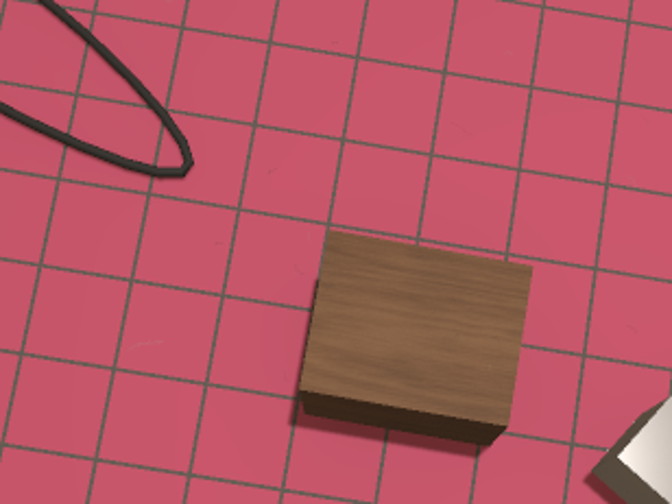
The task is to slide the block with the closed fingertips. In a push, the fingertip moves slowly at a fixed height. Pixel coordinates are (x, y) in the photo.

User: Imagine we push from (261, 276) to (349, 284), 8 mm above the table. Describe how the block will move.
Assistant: It slides, and turns clockwise by about 5° (seen from above).
